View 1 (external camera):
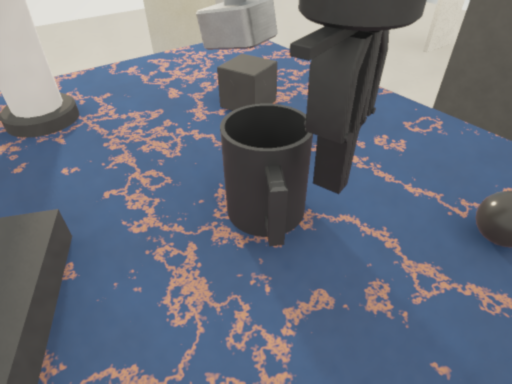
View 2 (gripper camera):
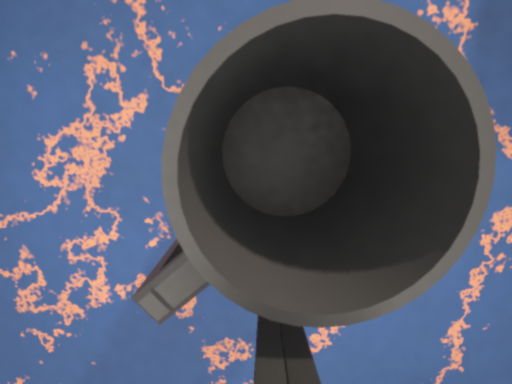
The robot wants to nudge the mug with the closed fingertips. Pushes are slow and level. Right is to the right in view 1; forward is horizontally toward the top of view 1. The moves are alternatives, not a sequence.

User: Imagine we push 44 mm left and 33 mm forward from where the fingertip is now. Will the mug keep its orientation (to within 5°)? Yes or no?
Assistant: Yes

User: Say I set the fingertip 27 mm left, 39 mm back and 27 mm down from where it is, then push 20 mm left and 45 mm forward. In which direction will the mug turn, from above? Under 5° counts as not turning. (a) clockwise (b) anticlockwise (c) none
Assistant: a

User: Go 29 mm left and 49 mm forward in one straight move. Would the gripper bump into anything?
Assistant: Yes

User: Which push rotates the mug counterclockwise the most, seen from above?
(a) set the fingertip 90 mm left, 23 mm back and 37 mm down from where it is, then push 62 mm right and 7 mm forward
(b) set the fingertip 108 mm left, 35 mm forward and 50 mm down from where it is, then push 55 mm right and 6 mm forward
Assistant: (a)

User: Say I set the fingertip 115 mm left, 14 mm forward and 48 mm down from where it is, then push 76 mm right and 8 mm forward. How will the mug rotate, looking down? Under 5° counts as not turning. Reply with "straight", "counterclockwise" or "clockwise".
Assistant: counterclockwise
